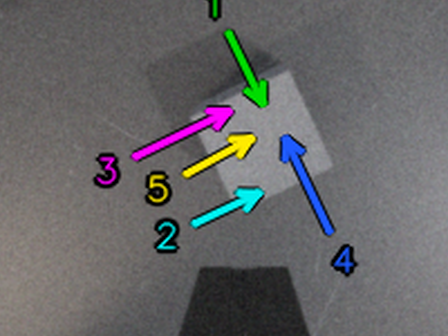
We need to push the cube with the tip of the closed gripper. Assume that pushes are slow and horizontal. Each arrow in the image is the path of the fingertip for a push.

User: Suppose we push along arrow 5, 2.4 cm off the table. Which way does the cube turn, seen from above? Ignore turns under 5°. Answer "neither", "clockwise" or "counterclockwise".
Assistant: neither
